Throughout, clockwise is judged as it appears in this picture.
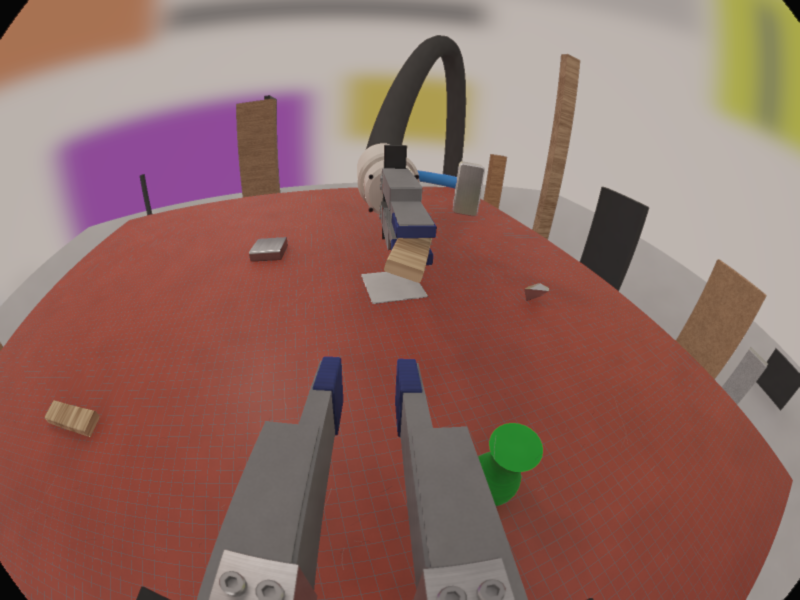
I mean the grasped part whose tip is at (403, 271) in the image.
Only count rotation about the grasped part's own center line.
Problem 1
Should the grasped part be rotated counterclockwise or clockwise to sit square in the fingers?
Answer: counterclockwise

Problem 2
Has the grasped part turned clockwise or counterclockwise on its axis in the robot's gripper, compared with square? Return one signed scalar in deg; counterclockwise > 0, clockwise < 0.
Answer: -13
